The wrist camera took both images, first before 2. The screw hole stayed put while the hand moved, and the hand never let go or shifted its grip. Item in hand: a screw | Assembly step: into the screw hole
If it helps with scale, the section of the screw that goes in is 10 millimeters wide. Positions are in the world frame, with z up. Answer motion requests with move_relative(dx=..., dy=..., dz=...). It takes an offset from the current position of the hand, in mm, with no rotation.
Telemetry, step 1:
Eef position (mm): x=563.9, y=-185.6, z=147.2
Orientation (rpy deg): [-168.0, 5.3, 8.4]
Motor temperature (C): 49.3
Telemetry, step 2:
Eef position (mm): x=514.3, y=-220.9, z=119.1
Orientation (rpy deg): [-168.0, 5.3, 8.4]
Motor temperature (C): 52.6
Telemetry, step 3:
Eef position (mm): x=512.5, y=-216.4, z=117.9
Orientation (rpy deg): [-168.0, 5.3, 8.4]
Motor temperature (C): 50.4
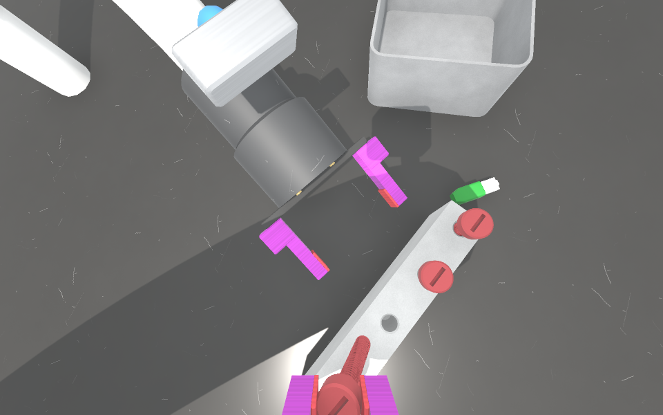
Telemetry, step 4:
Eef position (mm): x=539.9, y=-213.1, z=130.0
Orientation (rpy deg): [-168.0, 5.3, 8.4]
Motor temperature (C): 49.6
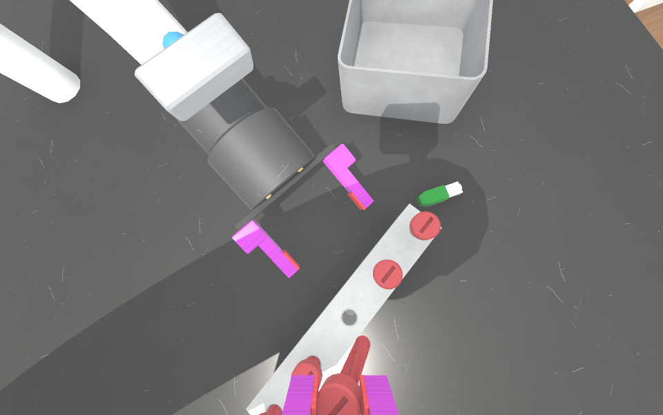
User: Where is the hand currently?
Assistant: x=539.9, y=-213.1, z=130.0
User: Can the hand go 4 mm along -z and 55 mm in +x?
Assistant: move_relative(dx=55.0, dy=0.0, dz=-4.0)
